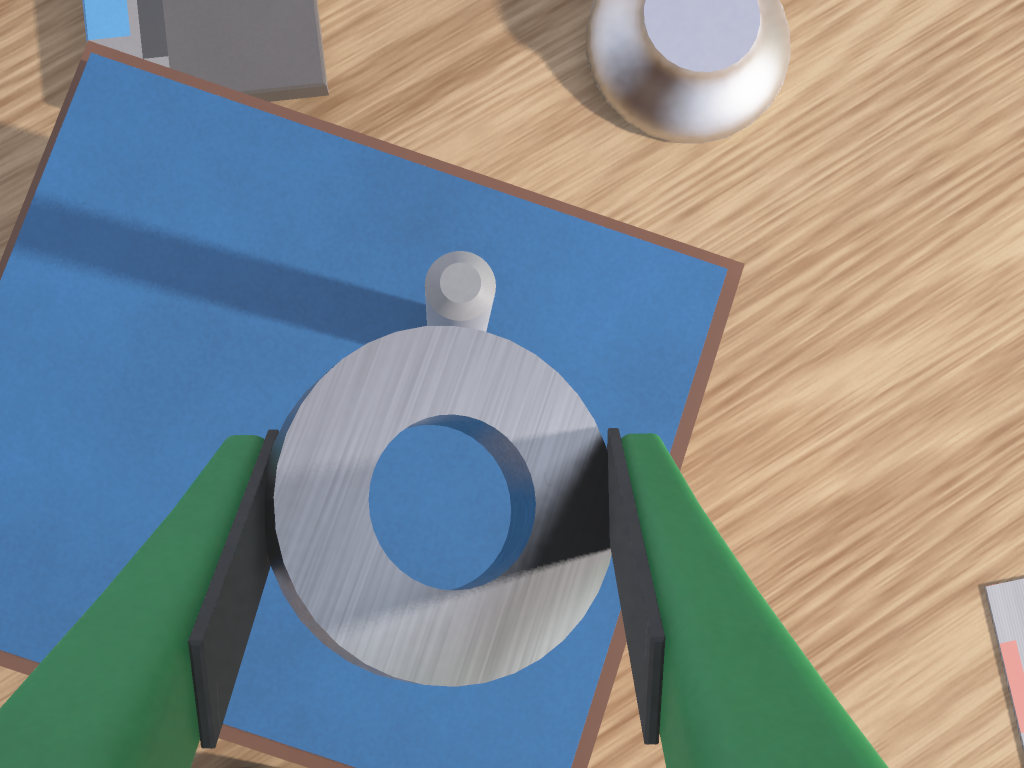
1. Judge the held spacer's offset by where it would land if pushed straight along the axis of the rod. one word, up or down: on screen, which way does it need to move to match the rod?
up
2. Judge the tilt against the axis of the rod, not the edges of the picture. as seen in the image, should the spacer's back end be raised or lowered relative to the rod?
it should be lowered.
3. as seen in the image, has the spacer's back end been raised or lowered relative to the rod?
it's been raised.
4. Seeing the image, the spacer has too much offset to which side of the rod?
The left
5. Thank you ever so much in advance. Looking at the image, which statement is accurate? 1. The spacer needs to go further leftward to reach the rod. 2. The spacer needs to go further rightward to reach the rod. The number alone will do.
2
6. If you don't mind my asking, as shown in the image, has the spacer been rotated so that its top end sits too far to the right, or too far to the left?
Its top end sits 18° too far to the right.
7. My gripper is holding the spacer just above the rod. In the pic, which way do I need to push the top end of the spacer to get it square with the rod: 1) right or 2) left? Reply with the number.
2
